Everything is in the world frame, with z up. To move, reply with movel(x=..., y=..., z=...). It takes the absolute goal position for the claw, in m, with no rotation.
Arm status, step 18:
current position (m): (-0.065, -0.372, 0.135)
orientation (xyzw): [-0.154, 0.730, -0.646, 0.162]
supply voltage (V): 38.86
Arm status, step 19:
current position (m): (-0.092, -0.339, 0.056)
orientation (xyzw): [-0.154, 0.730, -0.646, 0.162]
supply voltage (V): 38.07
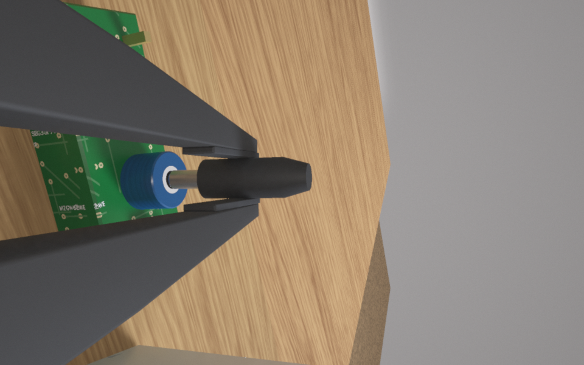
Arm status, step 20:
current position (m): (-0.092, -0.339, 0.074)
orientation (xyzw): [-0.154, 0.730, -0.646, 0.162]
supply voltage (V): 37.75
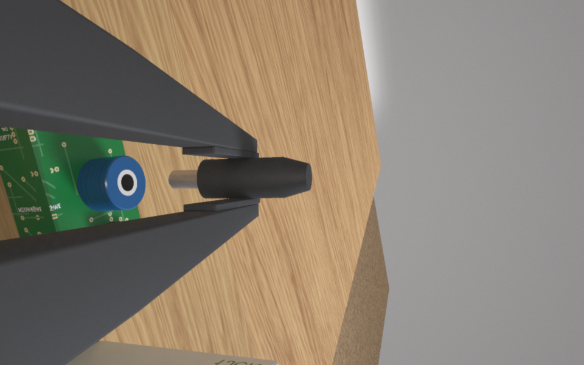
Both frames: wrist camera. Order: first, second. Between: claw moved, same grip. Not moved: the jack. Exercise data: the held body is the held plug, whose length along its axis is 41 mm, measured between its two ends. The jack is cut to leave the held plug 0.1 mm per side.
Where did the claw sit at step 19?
(-0.092, -0.339, 0.056)
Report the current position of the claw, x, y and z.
(-0.092, -0.339, 0.074)
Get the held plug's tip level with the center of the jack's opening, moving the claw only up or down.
movel(x=-0.092, y=-0.339, z=0.051)
